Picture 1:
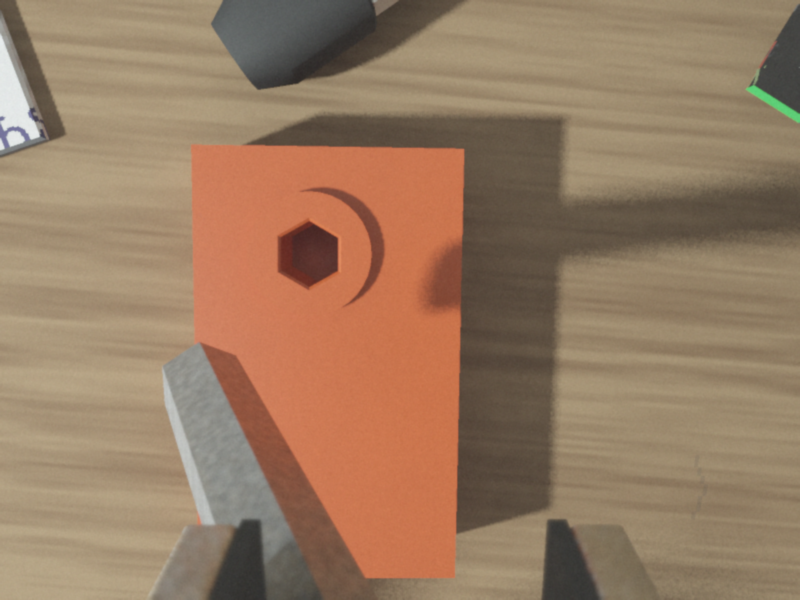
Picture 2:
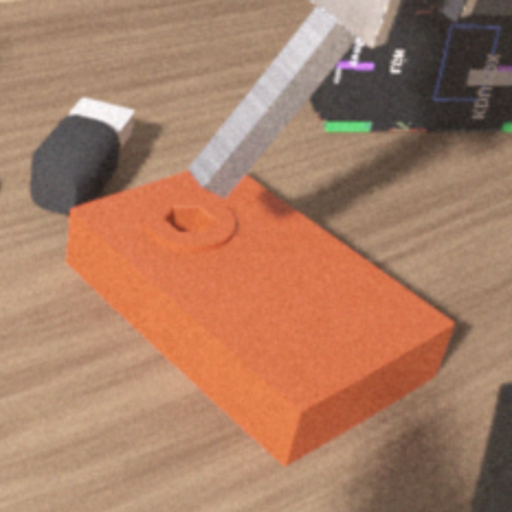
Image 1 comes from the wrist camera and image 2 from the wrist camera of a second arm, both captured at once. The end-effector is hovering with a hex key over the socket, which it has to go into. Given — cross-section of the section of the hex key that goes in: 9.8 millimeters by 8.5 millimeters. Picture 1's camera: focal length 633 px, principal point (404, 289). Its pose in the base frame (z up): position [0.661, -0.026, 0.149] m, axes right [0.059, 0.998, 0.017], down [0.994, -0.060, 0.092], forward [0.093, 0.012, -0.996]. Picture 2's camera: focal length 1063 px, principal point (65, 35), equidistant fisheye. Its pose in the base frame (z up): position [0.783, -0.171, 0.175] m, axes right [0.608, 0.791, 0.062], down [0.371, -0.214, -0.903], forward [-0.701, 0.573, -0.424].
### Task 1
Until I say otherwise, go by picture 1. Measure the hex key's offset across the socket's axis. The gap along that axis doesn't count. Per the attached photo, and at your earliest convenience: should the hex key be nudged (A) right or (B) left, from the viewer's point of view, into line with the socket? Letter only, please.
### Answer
A
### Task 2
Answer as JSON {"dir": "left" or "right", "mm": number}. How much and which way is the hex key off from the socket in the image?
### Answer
{"dir": "left", "mm": 11}
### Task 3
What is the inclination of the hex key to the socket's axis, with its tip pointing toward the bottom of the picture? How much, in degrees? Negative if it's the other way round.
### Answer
-14.0
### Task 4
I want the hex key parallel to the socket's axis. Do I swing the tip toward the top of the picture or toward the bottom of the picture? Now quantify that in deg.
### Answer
down, 14.0°
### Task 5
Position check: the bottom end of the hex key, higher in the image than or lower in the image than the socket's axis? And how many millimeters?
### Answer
lower, 14 mm
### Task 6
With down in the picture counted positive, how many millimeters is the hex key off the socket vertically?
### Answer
14 mm
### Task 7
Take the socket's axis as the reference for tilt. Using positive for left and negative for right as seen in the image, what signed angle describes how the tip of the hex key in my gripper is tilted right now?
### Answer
26.2°
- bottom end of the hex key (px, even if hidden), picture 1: (200, 376)
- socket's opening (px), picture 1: (309, 254)
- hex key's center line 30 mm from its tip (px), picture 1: (269, 536)
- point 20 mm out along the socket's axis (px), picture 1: (287, 260)
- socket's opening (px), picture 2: (189, 218)
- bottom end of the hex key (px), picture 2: (207, 182)
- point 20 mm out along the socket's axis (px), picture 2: (201, 133)
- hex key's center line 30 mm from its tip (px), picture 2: (312, 53)
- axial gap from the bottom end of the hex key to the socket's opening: 20 mm
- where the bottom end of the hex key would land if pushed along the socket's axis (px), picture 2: (193, 271)
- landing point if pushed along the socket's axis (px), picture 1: (240, 346)
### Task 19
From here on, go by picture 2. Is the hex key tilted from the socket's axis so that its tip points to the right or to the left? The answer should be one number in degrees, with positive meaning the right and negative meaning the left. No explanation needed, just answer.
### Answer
-29.0
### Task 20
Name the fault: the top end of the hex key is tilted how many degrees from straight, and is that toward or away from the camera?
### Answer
9.3 degrees away from the camera
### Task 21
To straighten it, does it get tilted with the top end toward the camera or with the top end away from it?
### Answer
Top toward
